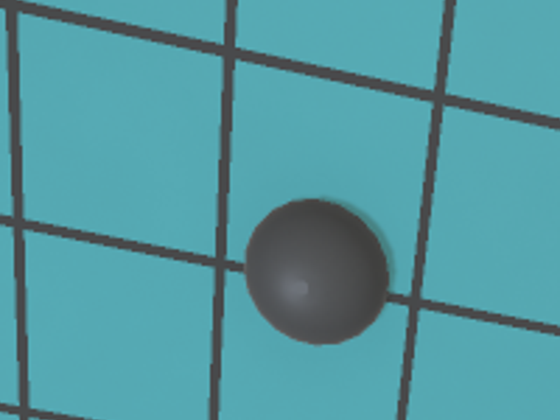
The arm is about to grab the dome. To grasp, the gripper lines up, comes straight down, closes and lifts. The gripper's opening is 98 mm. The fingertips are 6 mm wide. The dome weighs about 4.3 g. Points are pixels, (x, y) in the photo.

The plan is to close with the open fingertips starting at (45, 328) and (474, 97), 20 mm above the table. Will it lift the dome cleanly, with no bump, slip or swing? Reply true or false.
false
